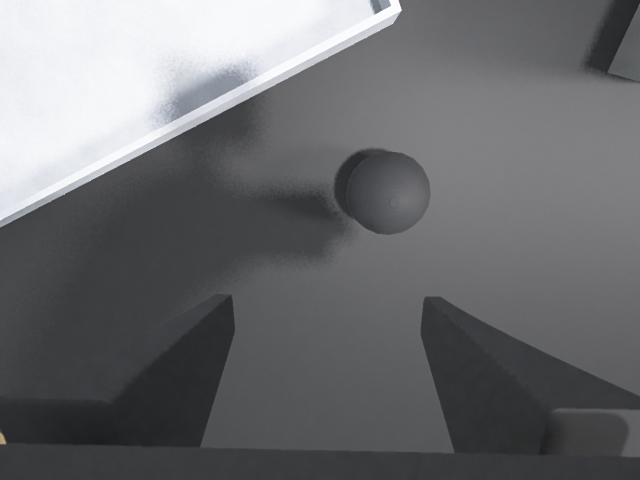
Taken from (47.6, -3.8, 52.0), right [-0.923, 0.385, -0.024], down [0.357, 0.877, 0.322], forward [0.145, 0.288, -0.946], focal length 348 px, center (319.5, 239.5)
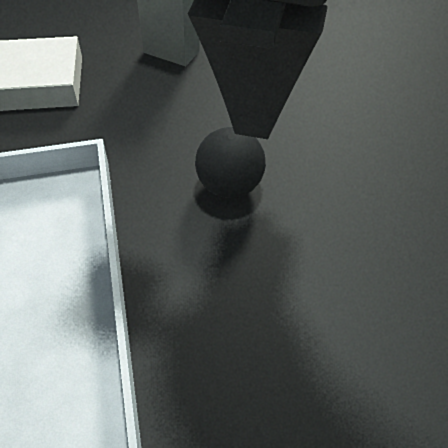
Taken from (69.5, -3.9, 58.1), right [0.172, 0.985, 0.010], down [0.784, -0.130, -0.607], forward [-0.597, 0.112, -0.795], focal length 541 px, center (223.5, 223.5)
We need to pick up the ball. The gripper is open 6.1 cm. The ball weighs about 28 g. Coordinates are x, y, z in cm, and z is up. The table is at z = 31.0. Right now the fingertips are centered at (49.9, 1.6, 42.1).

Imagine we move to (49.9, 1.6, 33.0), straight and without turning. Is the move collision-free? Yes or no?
No

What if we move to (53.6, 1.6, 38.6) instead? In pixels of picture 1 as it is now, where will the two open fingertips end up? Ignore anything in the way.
(179, 298) and (318, 300)

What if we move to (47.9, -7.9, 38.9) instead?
(181, 2) and (368, 0)

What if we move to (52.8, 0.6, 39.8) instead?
(172, 285) and (327, 287)

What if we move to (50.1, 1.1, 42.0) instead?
(222, 301) and (409, 303)

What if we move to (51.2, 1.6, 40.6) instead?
(214, 302) and (378, 304)

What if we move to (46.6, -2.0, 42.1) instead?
(278, 171) and (496, 172)

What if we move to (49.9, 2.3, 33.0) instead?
(279, 240) and (385, 241)

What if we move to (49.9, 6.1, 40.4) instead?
(295, 380) and (444, 383)
